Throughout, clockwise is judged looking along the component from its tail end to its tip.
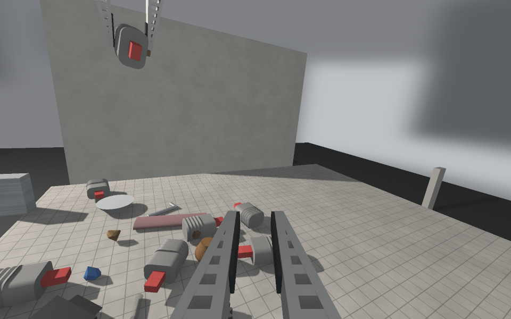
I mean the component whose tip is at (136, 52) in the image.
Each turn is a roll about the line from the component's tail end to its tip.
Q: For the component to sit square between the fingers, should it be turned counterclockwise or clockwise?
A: clockwise
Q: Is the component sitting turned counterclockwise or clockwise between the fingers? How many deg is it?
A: counterclockwise, 9°
